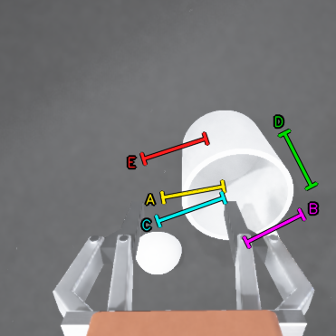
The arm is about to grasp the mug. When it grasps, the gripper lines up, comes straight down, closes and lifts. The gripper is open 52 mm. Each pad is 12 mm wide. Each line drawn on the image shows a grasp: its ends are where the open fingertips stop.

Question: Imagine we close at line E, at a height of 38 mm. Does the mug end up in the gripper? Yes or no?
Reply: No
